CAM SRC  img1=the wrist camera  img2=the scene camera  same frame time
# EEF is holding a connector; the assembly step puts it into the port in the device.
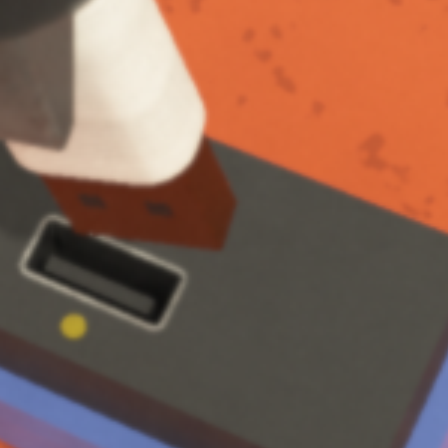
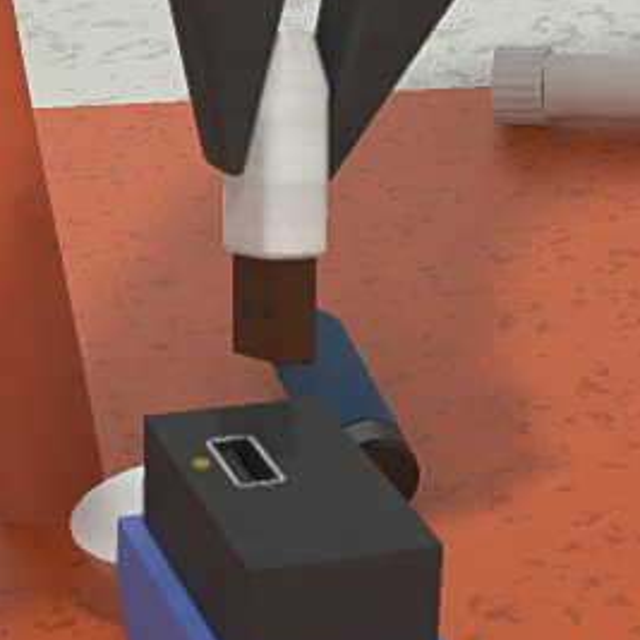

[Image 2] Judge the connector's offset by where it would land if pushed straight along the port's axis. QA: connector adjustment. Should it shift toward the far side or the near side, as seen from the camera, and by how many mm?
Far side, 4.9 mm
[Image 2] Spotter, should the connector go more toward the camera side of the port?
No
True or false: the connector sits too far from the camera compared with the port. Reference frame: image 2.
False
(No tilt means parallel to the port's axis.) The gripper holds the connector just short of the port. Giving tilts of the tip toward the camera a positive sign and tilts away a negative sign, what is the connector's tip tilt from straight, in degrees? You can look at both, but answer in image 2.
+15°
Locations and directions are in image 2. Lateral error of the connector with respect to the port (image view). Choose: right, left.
Right
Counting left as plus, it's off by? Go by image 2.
-3.0 mm
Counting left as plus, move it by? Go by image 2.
3.0 mm
